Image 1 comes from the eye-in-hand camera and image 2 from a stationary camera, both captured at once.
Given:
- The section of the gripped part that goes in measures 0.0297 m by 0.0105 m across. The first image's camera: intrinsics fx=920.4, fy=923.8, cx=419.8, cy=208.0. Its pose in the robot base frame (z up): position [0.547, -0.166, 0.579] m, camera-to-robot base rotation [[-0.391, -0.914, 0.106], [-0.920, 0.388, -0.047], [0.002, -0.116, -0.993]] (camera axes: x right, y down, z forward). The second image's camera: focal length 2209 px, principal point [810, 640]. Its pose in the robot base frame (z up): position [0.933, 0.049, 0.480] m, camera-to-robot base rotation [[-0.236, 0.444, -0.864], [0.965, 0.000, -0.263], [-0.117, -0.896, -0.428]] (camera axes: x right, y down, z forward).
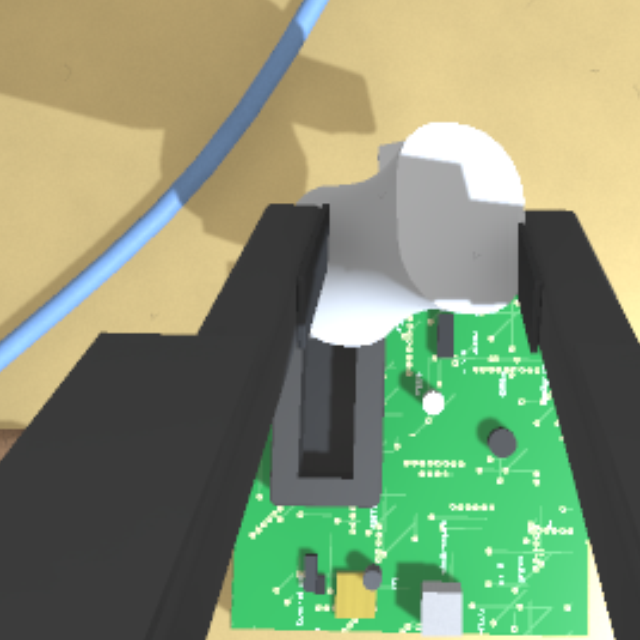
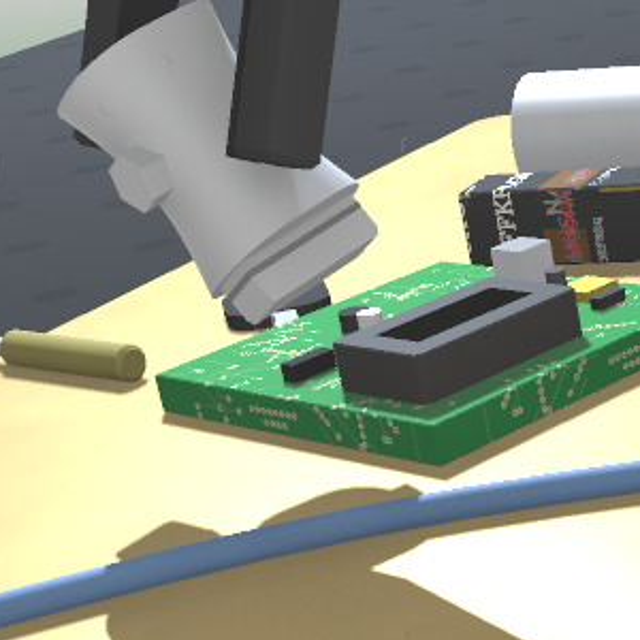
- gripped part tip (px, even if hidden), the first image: [326, 272]
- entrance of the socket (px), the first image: [327, 408]
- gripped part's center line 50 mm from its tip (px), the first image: [458, 218]
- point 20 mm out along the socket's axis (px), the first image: [318, 417]
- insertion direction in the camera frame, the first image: [0.00, 0.12, 0.99]
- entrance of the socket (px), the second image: [455, 313]
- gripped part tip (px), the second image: [318, 278]
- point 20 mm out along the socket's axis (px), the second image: [436, 216]
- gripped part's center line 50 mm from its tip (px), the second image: [141, 66]
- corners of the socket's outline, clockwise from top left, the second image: [374, 335], [489, 287], [533, 293], [418, 342]
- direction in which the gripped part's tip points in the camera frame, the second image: [0.63, 0.77, 0.14]
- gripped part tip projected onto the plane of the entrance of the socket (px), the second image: [336, 363]
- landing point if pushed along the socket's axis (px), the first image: [333, 275]
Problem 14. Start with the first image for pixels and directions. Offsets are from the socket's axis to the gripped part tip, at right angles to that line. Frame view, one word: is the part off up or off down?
up
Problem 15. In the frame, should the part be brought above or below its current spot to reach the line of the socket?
Below
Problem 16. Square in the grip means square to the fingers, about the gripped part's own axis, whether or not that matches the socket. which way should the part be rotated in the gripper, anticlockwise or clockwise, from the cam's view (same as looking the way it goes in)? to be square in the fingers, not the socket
clockwise
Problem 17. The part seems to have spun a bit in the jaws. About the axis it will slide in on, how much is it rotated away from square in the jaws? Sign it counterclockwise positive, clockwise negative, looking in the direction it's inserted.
3°
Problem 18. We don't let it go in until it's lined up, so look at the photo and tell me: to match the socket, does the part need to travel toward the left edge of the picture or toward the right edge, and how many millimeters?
Toward the left edge, 1.1 mm
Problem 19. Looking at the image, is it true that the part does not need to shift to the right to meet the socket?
Yes
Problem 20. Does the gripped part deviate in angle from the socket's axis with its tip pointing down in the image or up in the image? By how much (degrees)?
down, 9 deg
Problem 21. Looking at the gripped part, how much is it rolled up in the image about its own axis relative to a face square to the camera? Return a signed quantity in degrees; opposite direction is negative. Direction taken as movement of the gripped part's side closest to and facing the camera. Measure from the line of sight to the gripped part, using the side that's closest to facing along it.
25
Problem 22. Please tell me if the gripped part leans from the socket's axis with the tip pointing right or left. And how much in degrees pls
left, 33 deg
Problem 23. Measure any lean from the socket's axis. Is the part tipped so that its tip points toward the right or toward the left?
Its tip points toward the left.
